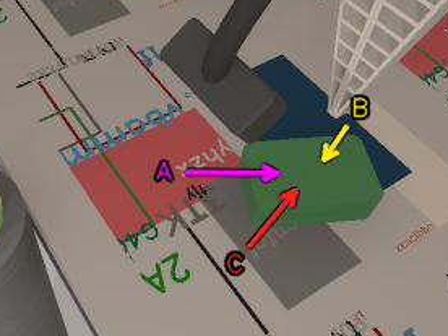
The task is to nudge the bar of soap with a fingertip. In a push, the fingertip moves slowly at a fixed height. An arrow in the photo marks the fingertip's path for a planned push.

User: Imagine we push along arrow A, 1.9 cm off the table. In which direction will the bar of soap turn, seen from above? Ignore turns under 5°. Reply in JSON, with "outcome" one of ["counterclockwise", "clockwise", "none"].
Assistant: {"outcome": "none"}
